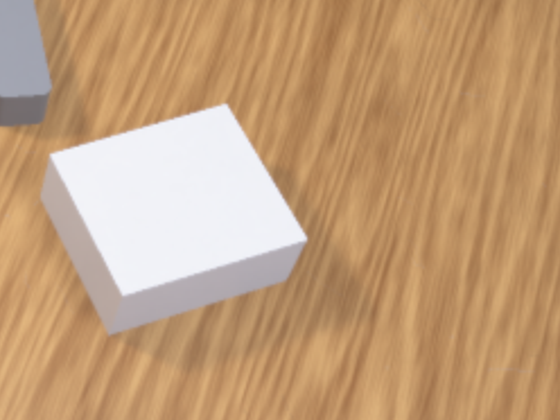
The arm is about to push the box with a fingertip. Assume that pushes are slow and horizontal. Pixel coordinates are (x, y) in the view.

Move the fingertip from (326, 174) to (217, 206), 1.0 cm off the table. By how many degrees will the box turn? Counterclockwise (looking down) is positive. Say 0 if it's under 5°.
0
